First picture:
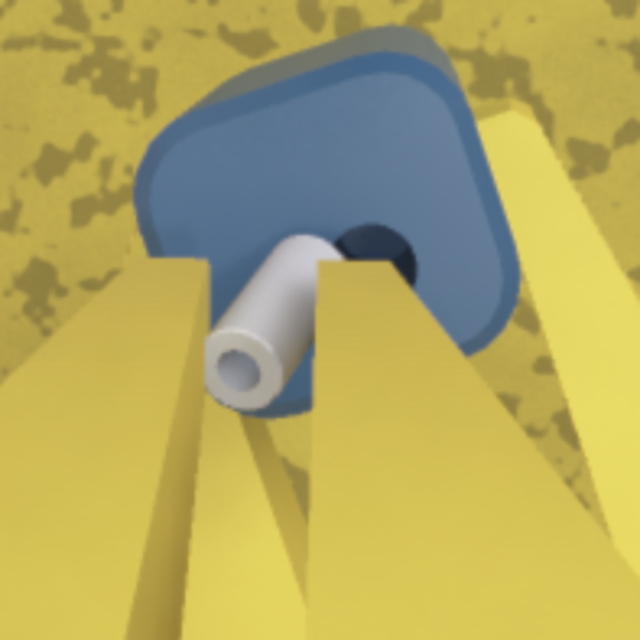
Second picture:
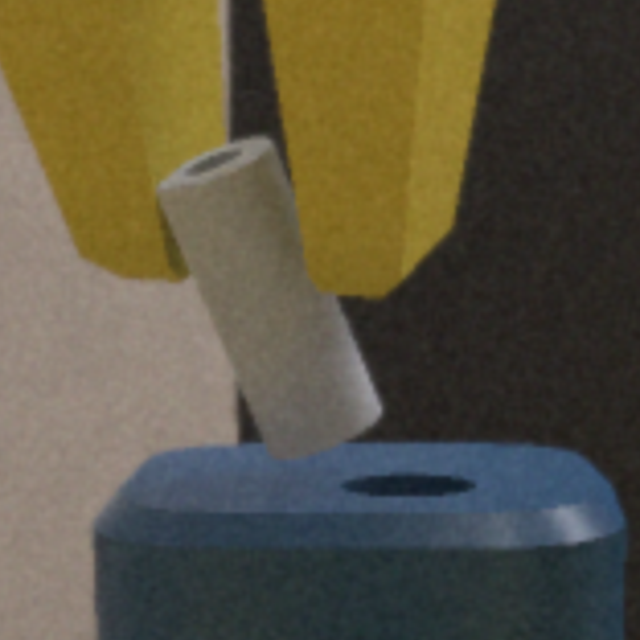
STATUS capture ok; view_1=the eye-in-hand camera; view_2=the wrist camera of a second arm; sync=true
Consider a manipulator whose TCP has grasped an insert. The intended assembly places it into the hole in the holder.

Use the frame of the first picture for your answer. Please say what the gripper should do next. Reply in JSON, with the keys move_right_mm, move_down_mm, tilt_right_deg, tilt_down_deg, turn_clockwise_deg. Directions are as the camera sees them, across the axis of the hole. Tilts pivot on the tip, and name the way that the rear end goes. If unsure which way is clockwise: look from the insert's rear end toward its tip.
{"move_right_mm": 4.6, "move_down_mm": 0.1, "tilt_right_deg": 16, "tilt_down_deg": -17, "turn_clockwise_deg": 0}
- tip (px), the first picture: [308, 273]
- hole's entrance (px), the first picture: [371, 269]
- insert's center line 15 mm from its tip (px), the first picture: [238, 370]
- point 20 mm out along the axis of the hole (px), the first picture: [366, 319]
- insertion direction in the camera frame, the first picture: [0.00, -0.11, 0.99]
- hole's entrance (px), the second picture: [408, 485]
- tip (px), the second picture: [325, 430]
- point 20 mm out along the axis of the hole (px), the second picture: [407, 87]
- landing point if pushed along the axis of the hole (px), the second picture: [325, 480]
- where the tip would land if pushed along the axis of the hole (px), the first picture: [310, 267]
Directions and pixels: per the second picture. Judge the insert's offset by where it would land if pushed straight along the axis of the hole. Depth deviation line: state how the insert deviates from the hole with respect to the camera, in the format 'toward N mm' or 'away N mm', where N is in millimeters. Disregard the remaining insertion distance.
away 1.7 mm
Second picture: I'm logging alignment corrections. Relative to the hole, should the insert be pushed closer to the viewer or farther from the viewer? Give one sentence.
It should be pushed closer to the viewer.
